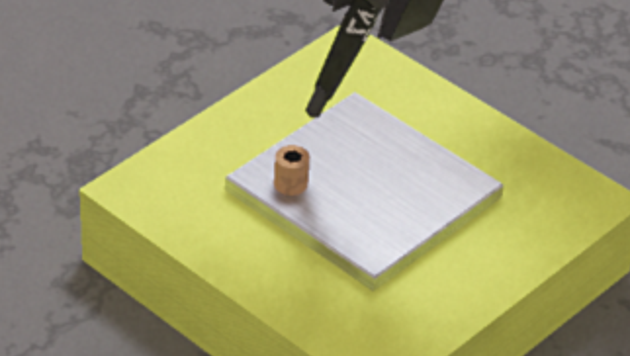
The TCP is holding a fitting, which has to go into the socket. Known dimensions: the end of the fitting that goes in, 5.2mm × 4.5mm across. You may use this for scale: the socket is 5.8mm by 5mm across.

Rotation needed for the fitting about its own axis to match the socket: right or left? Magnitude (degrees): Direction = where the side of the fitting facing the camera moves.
Can't tell exactly from this view: somewhere between 25 degrees left and 12 degrees right. A closer look or another angle would help.
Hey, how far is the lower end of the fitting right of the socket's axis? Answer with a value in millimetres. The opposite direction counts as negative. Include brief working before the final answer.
Tip at (313, 111), socket at (292, 156)
Gap along the axis ≈ 10.3 mm
Pushed straight in, it lands at (310, 140)
Its miss has a component of 16.9 px right
Scale that way ≈ 3.65 px/mm
Offset = 16.9 / 3.65 = 4.6 mm
Final answer: 4.6
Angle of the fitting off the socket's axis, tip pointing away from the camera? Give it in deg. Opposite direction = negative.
13
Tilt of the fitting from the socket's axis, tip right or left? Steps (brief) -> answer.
Tip at (313, 111)
30 mm back along its center line: (347, 42)
If it were straight, that would be at (320, 20)
The difference has a component of 29.1 px right
At about 3.88 px/mm, that's 29.1 / 3.88 = 7.5 mm
Its rear end leans asin(7.5 / 30) = 14° that way, so its tip points left
Final answer: left
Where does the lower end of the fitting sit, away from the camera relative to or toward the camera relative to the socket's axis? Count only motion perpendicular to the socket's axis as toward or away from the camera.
away
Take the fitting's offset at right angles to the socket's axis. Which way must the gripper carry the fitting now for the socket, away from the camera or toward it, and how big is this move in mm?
Toward the camera, 7.0 mm.
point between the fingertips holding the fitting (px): (376, 16)
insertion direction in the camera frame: [0.00, 0.64, 0.77]
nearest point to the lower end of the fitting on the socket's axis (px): (294, 127)
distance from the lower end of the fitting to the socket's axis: 8.4 mm
